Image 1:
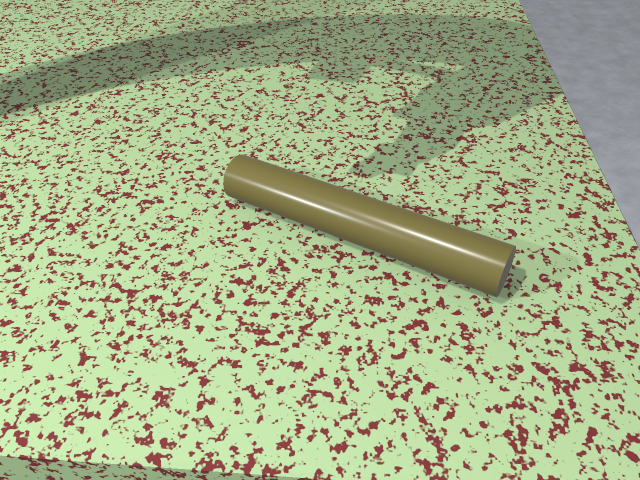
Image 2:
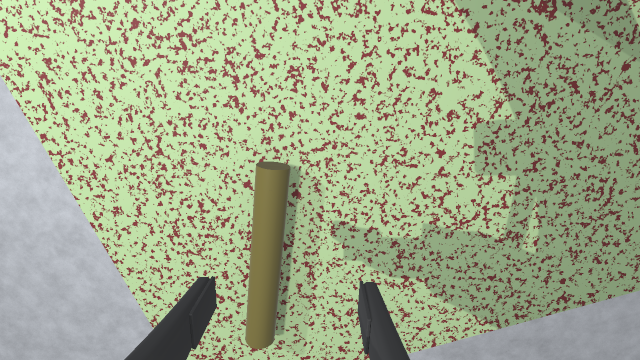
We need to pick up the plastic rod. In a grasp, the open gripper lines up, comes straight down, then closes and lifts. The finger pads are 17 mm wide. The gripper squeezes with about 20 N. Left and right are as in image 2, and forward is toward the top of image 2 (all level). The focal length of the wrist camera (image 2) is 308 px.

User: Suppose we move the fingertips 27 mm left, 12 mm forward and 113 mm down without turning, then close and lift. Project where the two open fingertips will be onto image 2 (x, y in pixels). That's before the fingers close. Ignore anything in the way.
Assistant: (227, 194) and (311, 197)

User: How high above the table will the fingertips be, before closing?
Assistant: 35 mm

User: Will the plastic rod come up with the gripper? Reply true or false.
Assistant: false
